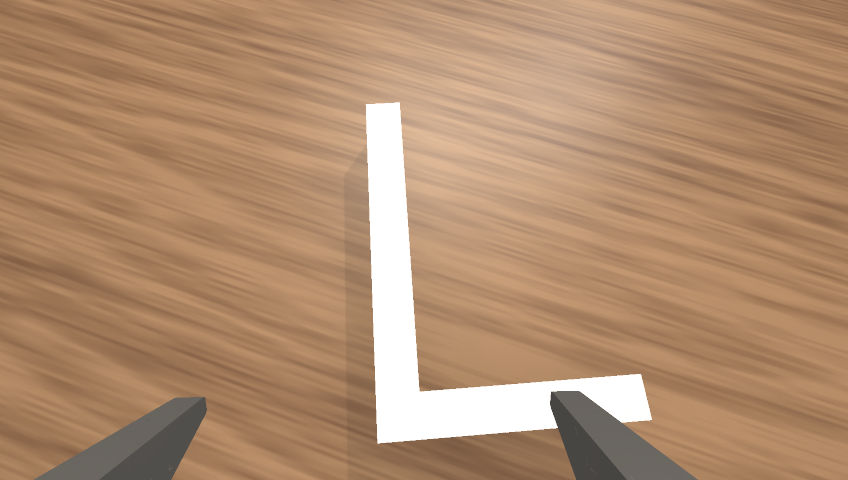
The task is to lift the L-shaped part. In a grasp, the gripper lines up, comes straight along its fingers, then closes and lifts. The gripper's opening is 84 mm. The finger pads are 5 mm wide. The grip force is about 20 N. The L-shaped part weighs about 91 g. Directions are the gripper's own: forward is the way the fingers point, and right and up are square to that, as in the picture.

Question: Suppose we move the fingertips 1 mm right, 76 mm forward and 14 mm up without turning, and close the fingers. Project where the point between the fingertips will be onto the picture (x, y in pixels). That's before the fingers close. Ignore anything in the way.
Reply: (394, 257)

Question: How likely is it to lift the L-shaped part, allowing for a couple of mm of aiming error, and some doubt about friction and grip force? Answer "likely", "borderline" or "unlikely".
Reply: unlikely
